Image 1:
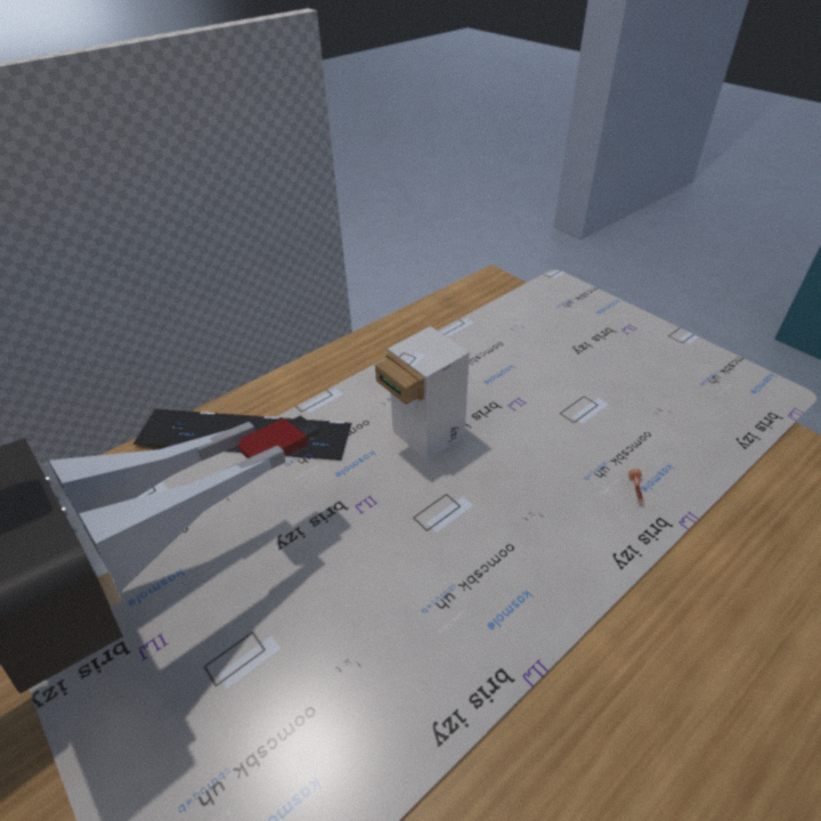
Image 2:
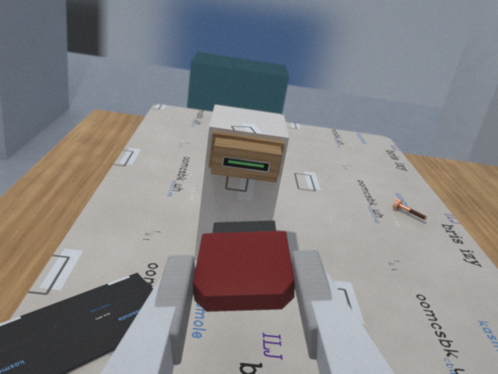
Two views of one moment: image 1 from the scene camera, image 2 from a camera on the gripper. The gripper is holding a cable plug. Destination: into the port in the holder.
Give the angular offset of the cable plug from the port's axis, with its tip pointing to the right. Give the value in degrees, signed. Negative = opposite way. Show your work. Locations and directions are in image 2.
Tip at (244, 226)
30 mm back along its center line: (244, 269)
If it were straight, that would be at (243, 274)
The difference has a component of 0.4 px to the right
At about 3.09 px/mm, that's 0.4 / 3.09 = 0.1 mm
Its rear end leans asin(0.1 / 30) = 0° that way
Answer: 0

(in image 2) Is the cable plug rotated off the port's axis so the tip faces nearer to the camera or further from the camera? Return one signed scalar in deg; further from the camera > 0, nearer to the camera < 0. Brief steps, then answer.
Tip at (244, 226)
30 mm back along its center line: (244, 269)
If it were straight, that would be at (243, 274)
The difference has a component of 5.0 px nearer to the camera
At about 2.51 px/mm, that's 5.0 / 2.51 = 2.0 mm
Its rear end leans asin(2.0 / 30) = 4° that way, so its tip points further from the camera
Answer: +4

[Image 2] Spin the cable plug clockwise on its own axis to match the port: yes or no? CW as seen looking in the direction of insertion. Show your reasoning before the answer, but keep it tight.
Across its tip, its midline runs from (214, 227) to (275, 225)
Matched to the port, that would run from (214, 222) to (274, 229)
So it's rolled about 10° anticlockwise
Answer: Yes

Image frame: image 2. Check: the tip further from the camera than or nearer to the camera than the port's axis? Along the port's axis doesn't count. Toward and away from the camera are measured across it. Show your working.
Image 2: tip at (244, 226), port at (246, 164)
Image 1: tip at (310, 424), port at (390, 384)
Let g be the gap along the axis, d the offset away from image 2's camera, and s the offset to the right in image 2
s ≈ -0.2 mm
In image 2 it looks 23.6 mm out along the axis: 0.4 g + 0.92 d = 23.6
In image 1 it looks 60.0 mm out along the axis: 0.89 g + 0.29 d - 0.35 s = 60.0
Solving: g = 68.7 mm, d = -4.2 mm
Answer: Nearer
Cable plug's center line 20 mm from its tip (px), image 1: (284, 436)
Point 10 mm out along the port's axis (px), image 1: (379, 390)
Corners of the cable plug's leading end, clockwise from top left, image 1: (300, 414), (318, 428), (319, 433), (301, 420)
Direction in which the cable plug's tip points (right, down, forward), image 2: [0.00, -0.38, 0.92]
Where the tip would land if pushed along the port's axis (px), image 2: (245, 157)
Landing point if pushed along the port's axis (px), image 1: (389, 380)
